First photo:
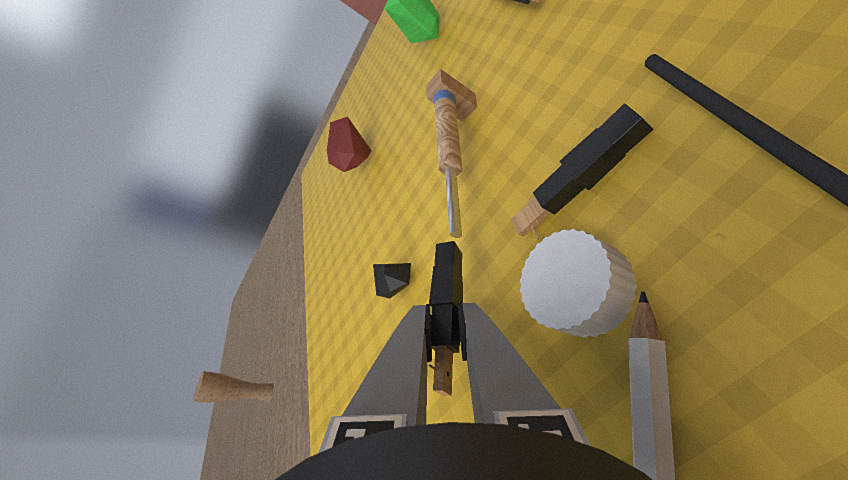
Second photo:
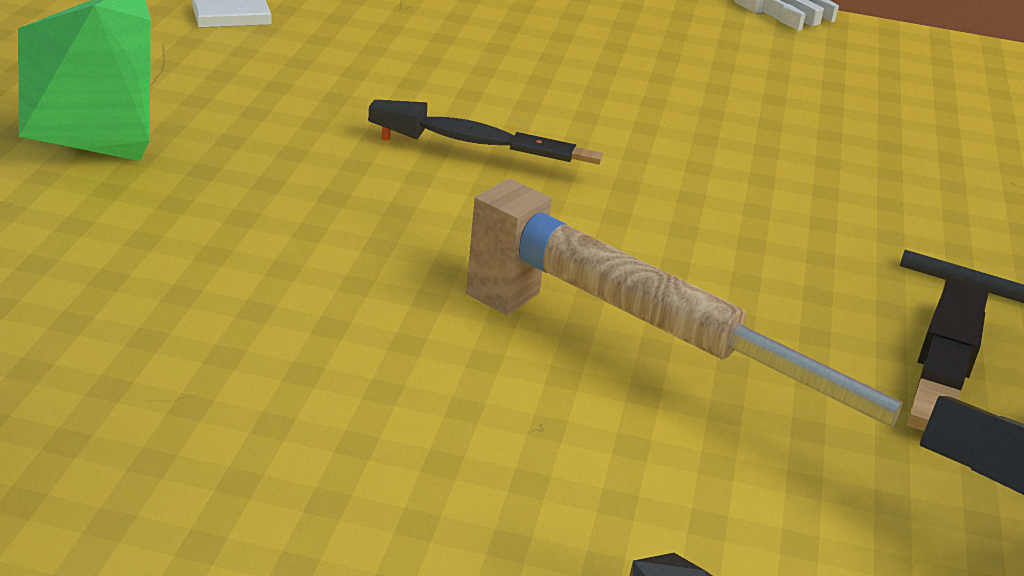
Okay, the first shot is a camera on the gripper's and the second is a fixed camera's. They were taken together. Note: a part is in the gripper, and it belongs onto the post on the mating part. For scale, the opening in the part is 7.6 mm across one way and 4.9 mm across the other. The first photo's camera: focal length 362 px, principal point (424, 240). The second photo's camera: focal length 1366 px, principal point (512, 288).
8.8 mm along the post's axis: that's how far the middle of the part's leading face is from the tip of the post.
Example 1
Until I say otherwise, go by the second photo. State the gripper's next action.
Swing the part's back end 3° down in the image and 5° farther from the camera, pivoting on its leading end. Twist it 29° counterclockwise, as seen from its back end. Shift the part 2.7 mm down in the image and 3.3 mm farther from the camera. Then slide it straight on.
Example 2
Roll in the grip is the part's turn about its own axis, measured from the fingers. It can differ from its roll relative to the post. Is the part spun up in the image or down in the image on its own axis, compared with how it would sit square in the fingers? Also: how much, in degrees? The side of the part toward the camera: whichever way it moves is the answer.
Down, 20°
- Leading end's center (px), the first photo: (449, 248)
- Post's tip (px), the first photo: (455, 235)
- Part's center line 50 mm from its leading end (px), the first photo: (444, 351)
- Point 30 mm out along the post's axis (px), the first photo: (460, 289)
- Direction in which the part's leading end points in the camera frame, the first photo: [0.08, -0.83, 0.55]
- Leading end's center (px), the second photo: (934, 420)
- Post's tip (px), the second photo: (896, 414)
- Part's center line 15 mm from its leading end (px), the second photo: (997, 446)
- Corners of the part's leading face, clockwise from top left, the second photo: (938, 395), (950, 395), (930, 445), (918, 445)
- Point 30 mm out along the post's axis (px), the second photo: (1018, 474)
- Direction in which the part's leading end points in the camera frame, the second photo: [-0.77, -0.34, 0.54]
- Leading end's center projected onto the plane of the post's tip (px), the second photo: (899, 403)
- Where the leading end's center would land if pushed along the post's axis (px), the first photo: (448, 233)
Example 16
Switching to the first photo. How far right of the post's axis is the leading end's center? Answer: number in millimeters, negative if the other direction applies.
-3.8
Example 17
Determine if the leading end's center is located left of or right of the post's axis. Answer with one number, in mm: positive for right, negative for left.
-3.8
